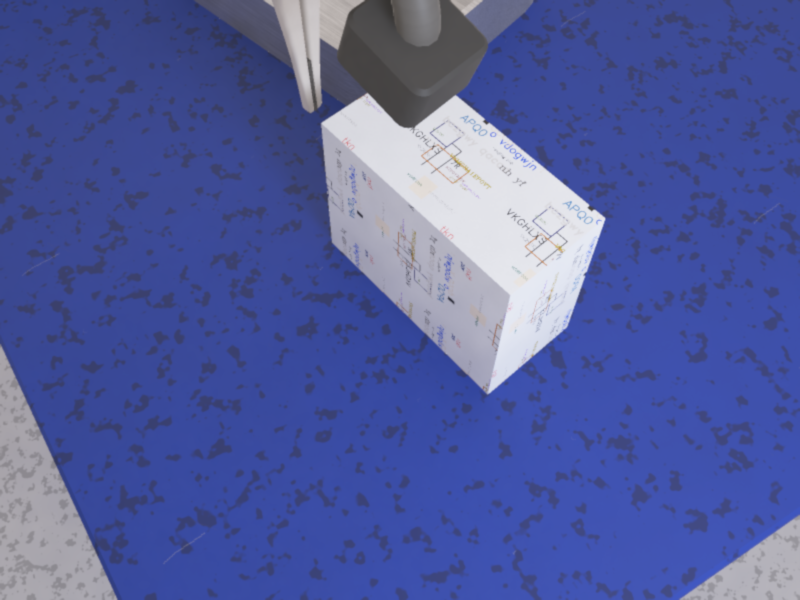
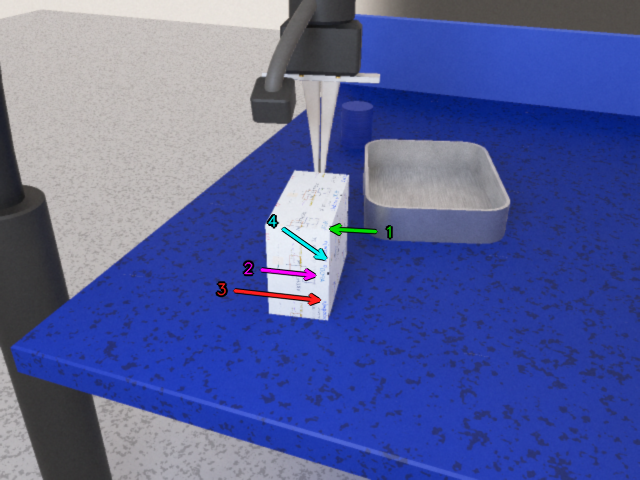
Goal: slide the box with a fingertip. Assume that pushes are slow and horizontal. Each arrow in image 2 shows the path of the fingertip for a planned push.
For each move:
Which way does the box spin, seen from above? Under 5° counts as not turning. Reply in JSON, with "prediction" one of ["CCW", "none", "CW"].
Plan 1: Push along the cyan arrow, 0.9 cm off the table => {"prediction": "CW"}
